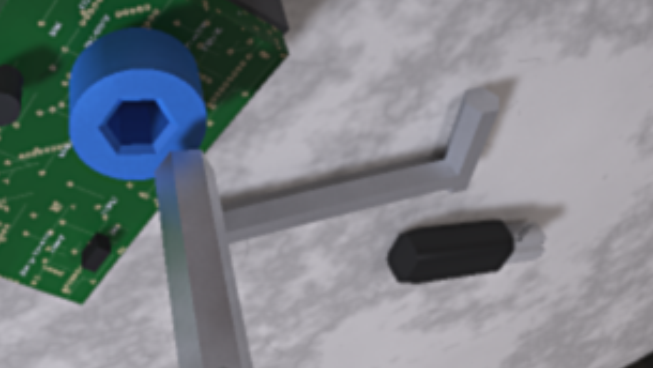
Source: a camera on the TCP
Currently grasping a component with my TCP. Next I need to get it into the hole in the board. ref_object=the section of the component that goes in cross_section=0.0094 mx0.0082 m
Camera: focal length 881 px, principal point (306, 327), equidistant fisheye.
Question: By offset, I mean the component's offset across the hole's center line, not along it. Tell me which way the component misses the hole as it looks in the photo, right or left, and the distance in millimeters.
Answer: Right, 6.2 millimeters

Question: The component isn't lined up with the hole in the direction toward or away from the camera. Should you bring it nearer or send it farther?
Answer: Nearer

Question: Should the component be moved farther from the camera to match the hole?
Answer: No
